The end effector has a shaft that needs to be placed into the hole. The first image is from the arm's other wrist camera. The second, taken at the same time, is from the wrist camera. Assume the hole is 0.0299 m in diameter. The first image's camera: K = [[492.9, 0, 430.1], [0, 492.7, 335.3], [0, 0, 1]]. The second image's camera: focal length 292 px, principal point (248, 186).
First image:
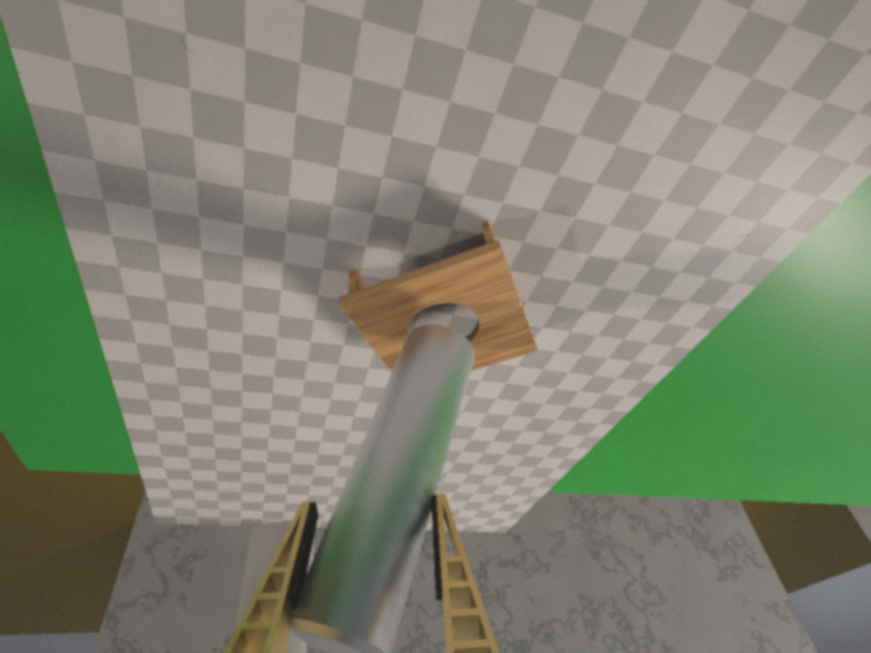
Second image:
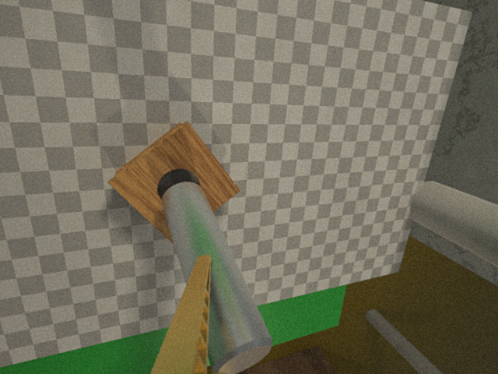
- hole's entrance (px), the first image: (443, 328)
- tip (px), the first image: (441, 346)
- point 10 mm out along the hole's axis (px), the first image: (446, 346)
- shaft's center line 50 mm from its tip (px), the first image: (403, 453)
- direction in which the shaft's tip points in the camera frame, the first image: [0.27, -0.71, 0.65]
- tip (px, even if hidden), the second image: (182, 196)
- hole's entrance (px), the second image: (179, 189)
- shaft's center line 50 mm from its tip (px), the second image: (204, 254)
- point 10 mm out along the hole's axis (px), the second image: (181, 194)
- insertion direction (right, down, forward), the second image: [-0.37, -0.34, 0.87]
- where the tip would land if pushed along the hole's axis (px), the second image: (180, 191)
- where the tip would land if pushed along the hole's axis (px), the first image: (439, 328)

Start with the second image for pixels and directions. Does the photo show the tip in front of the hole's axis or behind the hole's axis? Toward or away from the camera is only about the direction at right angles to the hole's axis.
behind

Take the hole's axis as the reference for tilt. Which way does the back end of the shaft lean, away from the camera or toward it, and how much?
Away from the camera, 20.1 degrees.

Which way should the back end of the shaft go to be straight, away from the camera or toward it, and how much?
Toward the camera, 20.1 degrees.

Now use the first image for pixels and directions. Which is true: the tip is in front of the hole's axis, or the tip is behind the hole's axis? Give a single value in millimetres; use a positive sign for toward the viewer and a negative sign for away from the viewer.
+0.3

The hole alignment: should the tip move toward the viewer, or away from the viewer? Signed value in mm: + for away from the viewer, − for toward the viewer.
+0.3

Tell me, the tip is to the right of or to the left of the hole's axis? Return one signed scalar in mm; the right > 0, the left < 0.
-2.0
